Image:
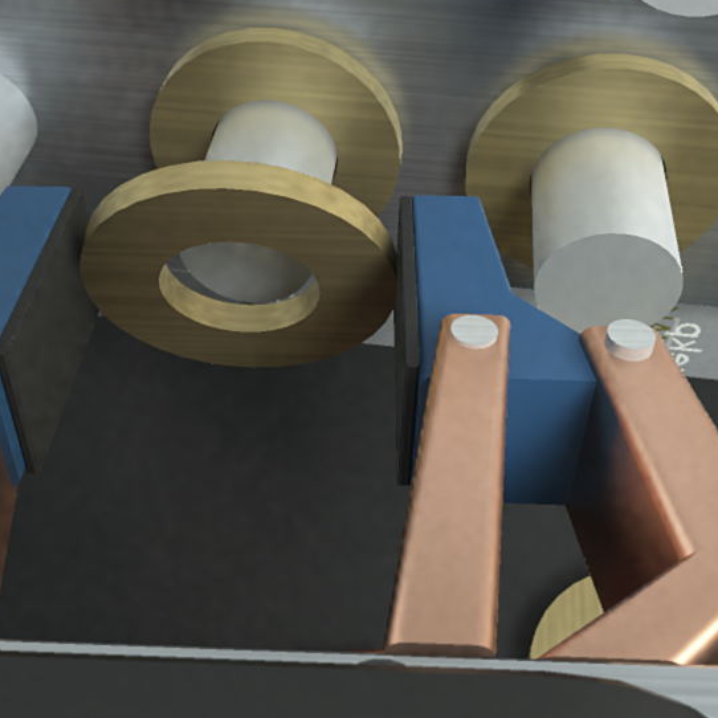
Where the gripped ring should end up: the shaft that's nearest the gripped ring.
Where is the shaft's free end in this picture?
x=245, y=253

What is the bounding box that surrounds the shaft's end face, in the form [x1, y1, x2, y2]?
[177, 198, 313, 302]

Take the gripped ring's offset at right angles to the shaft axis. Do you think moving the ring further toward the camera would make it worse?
Yes

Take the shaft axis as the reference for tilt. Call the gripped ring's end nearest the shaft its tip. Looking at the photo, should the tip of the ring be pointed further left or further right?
It should be pointed further right.

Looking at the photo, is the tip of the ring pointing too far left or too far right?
It's pointing too far left.

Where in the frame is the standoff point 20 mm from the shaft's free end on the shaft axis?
x=215, y=359

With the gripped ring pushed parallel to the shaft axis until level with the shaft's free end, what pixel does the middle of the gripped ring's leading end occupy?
x=255, y=217

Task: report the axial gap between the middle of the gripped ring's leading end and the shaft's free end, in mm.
9

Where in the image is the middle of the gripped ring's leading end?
x=242, y=262

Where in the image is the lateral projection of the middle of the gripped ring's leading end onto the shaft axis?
x=232, y=298

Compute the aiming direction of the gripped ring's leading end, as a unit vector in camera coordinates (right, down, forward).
[0.04, -0.84, 0.54]

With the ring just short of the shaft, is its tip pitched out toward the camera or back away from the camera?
Out toward the camera

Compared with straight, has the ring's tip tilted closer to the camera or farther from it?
Closer to the camera.

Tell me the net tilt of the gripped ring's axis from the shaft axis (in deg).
13
